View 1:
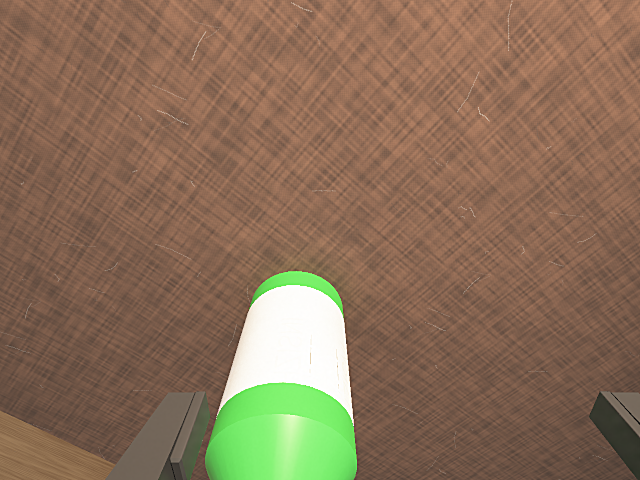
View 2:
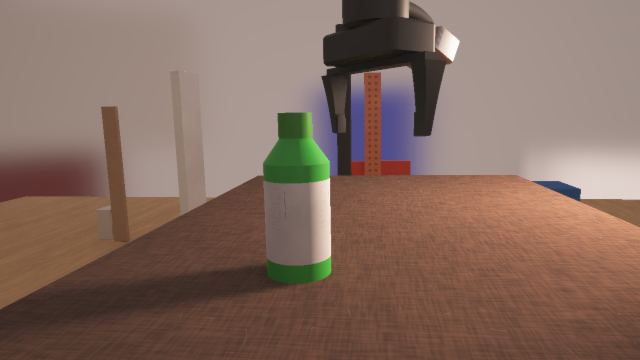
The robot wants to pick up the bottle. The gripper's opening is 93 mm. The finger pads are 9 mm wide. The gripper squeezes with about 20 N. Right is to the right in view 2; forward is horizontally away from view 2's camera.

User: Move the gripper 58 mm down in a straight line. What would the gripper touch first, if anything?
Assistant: Nothing
